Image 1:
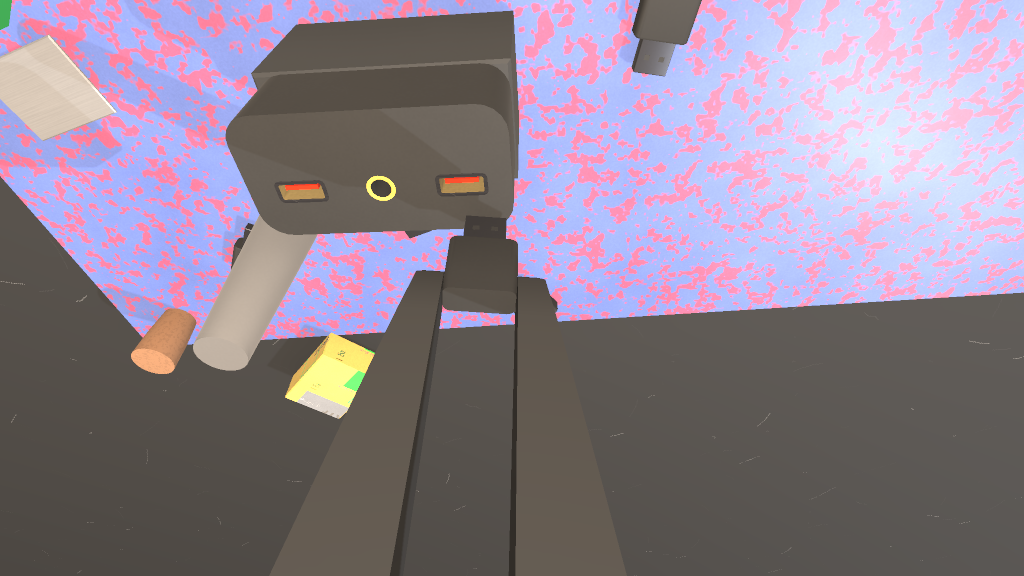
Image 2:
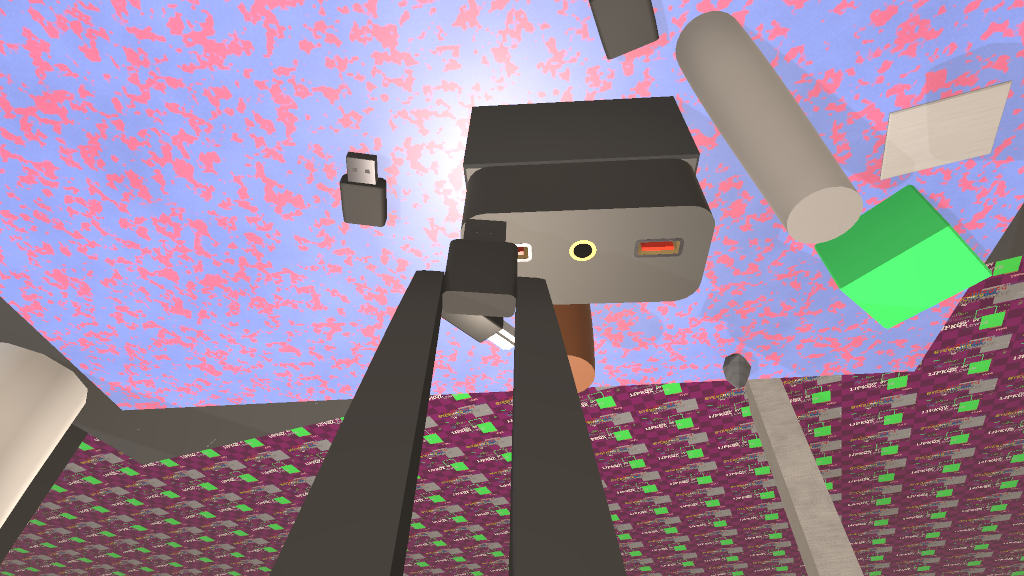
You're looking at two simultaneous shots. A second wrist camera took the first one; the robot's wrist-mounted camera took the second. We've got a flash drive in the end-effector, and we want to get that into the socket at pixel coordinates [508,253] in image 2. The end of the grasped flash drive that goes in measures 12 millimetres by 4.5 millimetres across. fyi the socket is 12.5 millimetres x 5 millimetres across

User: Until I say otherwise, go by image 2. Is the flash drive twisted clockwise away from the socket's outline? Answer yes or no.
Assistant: Yes
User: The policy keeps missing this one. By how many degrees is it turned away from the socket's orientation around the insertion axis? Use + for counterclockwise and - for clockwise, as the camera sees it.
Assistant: -7.6°
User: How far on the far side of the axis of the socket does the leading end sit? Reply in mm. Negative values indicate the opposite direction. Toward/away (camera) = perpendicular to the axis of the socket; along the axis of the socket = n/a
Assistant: -11.4
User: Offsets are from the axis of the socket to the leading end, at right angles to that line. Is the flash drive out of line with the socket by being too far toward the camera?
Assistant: Yes
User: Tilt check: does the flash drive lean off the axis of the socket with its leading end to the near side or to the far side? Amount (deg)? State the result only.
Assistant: 0.0°
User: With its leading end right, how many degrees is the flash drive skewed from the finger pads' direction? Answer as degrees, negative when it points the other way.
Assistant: 0.0
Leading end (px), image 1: (486, 222)
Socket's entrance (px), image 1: (461, 184)
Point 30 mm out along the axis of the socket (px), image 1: (451, 253)
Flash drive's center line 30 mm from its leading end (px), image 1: (479, 293)
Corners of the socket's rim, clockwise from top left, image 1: (438, 178), (483, 176), (484, 191), (441, 193)
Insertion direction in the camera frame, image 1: [0.03, -0.69, 0.72]
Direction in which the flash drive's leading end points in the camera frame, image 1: [0.03, -0.69, 0.72]
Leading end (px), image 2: (485, 225)
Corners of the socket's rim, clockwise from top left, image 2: (487, 247), (527, 246), (528, 258), (489, 259)
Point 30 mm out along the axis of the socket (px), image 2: (505, 323)
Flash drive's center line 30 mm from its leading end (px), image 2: (479, 296)
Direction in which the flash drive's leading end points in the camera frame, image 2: [0.03, -0.69, 0.72]
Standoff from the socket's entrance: 1.6 mm
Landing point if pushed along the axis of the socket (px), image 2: (486, 222)
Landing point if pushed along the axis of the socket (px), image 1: (486, 219)
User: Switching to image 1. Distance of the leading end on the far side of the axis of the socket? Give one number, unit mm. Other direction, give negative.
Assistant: 10.8
